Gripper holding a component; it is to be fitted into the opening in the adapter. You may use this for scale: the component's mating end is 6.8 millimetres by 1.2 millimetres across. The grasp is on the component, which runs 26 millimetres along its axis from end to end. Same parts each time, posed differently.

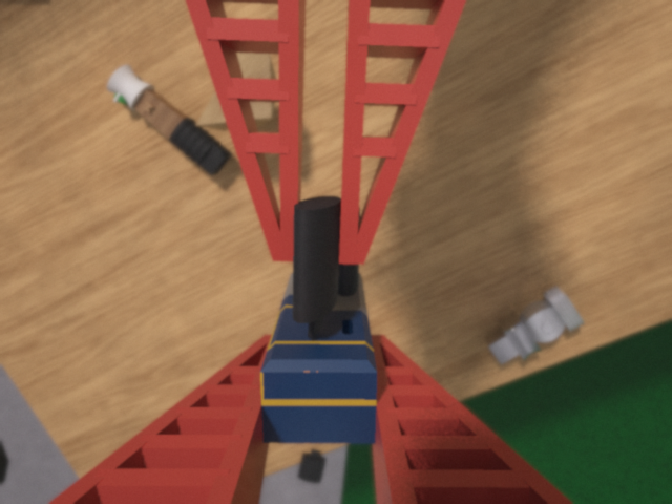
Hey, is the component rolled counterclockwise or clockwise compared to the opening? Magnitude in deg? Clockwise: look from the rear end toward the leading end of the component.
16° clockwise
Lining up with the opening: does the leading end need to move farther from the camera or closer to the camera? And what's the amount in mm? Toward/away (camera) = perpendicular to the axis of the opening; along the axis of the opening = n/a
5 mm farther
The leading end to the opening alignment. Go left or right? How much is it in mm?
6 mm right
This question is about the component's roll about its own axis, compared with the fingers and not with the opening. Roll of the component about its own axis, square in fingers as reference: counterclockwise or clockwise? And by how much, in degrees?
16° clockwise
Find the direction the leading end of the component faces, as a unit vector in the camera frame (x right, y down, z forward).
[-0.03, 0.97, 0.25]

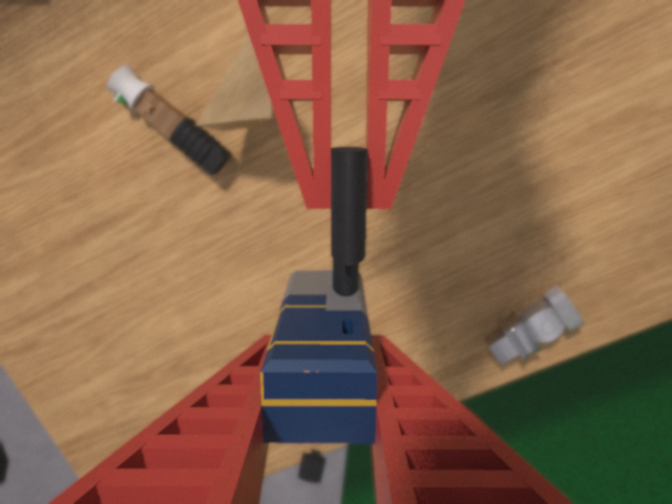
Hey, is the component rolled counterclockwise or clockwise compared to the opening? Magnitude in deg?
0°
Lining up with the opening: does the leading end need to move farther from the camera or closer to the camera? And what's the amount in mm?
0 mm
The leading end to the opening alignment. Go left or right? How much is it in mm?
0 mm
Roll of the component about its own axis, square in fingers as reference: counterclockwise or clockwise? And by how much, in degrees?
0°
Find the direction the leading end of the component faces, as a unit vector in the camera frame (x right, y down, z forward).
[0.00, 0.97, 0.26]

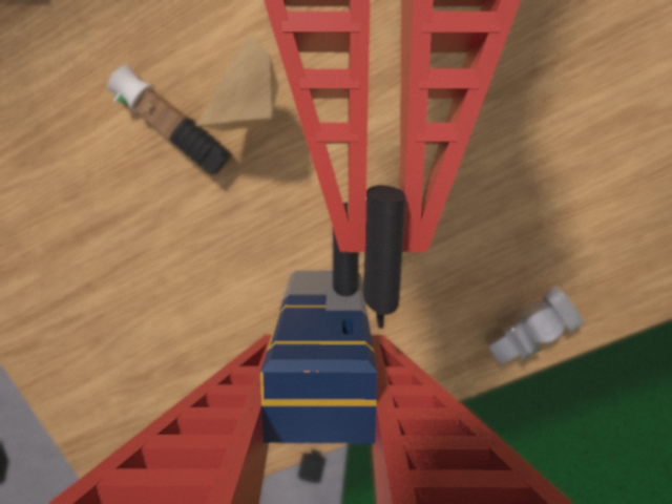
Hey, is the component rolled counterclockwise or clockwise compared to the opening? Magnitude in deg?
0°
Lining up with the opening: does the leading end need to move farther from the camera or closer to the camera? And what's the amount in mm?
3 mm farther
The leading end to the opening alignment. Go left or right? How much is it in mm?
6 mm left
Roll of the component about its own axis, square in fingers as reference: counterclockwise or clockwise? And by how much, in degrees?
0°
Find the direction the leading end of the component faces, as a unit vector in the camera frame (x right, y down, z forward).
[-0.02, 0.96, 0.29]

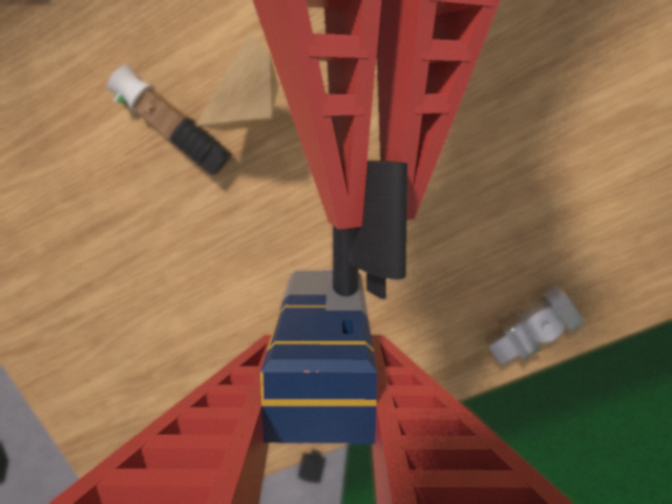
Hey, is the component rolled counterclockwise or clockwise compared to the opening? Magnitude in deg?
25° counterclockwise
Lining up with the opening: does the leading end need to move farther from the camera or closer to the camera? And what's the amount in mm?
3 mm farther
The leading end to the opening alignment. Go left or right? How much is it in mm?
6 mm left
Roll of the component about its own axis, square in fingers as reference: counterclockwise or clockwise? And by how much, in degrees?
0°
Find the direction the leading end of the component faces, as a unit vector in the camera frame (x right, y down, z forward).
[0.02, 0.97, 0.23]

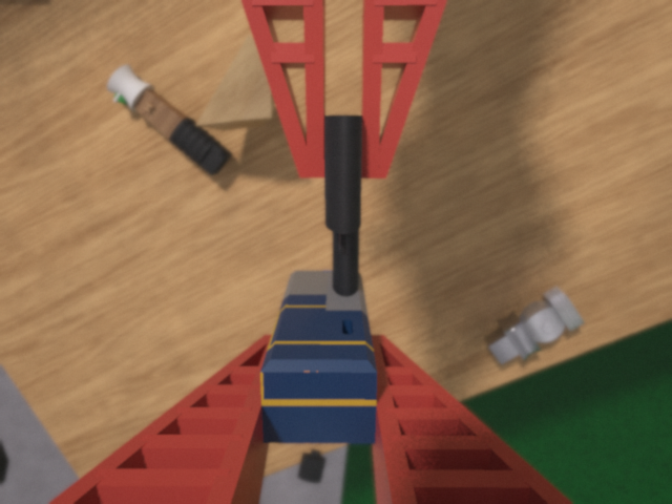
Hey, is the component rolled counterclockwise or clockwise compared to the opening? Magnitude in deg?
2° counterclockwise
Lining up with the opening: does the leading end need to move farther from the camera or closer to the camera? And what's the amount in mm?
1 mm farther
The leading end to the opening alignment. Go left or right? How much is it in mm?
1 mm right
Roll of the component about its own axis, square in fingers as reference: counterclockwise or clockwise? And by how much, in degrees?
3° counterclockwise
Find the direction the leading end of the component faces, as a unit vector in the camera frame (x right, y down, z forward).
[0.00, 0.97, 0.26]

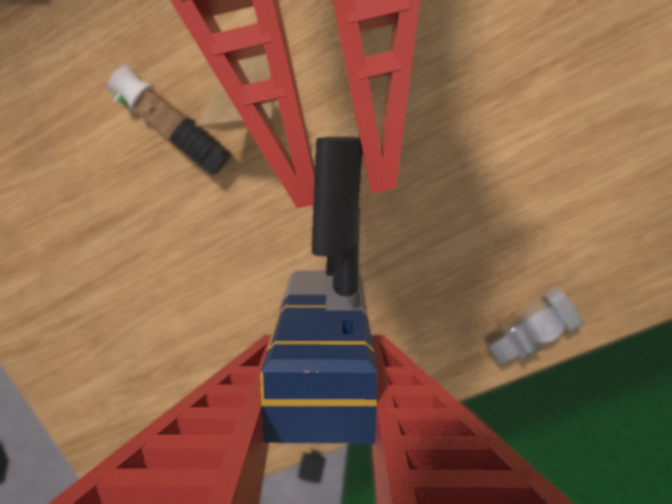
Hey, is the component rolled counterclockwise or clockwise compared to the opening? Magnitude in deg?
18° clockwise
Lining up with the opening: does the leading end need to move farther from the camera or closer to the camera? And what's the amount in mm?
1 mm farther
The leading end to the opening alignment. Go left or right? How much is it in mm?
3 mm right
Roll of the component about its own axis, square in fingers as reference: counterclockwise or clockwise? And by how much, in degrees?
18° clockwise
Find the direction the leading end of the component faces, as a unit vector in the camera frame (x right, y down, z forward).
[-0.05, 0.96, 0.27]

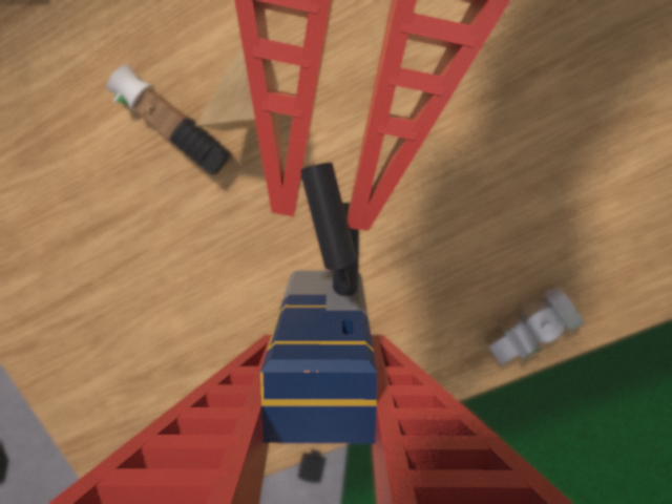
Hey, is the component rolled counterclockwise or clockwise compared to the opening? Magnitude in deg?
0°
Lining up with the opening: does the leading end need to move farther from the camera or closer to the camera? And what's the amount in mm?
4 mm closer
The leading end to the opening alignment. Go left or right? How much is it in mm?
0 mm
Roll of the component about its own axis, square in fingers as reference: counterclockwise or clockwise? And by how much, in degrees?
3° clockwise
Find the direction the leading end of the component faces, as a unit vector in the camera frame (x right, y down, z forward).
[0.24, 0.96, 0.11]
